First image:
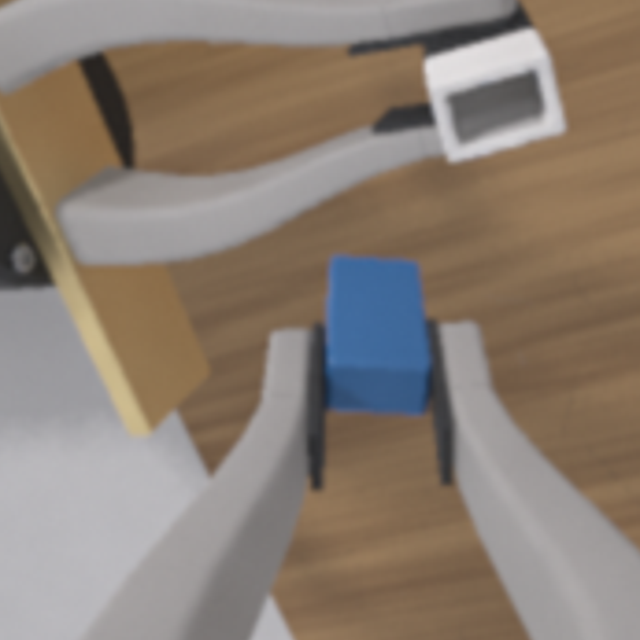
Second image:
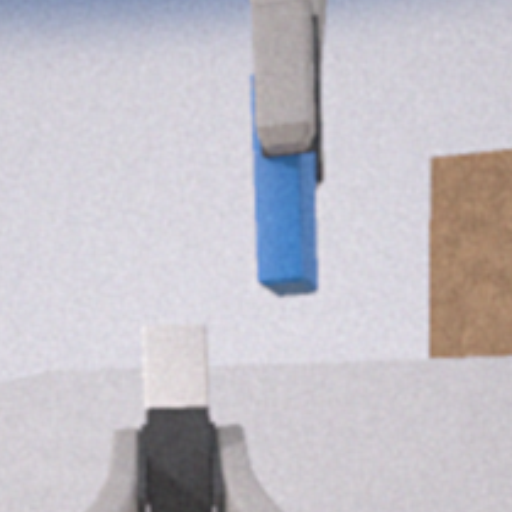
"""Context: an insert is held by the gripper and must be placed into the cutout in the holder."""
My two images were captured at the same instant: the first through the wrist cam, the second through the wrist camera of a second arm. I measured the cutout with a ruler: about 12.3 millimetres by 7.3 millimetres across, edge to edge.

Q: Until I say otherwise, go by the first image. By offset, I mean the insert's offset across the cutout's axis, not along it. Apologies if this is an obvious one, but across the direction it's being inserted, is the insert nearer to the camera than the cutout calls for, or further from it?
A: further

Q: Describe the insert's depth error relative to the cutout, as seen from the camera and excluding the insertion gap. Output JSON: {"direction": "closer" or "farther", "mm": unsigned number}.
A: {"direction": "farther", "mm": 20.7}

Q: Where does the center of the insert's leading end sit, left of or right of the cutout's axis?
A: Left

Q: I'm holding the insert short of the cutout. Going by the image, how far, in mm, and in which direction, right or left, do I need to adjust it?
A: 19.1 mm, right

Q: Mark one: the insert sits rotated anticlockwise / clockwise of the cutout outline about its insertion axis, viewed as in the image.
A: clockwise

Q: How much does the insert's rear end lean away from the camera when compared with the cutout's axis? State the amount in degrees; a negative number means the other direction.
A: 0

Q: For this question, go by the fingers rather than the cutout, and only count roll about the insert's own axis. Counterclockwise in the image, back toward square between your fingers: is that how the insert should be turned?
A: Yes

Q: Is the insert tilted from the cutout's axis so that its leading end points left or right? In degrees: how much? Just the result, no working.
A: Left, 1 deg

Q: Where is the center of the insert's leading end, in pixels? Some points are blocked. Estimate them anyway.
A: (373, 279)

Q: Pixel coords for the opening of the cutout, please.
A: (497, 109)

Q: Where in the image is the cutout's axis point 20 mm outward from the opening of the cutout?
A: (513, 159)

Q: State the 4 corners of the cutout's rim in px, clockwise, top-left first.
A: (444, 96), (537, 69), (550, 123), (459, 148)

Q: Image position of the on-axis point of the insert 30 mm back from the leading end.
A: (377, 386)

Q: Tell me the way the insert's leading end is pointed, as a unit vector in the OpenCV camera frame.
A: [-0.05, -0.48, 0.88]

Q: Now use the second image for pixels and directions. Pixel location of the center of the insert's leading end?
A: (289, 290)

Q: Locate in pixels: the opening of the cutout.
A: (174, 329)

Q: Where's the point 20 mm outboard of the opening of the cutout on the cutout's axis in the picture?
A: (170, 215)

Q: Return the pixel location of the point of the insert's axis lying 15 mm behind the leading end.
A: (286, 189)

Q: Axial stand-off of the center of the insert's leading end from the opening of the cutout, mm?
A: 2.9 mm

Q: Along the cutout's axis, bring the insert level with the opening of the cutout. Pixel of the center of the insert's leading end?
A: (289, 309)

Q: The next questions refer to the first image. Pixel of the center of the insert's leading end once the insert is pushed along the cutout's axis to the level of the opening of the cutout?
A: (373, 271)

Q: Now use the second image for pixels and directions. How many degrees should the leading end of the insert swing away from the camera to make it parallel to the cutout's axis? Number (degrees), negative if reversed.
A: 1
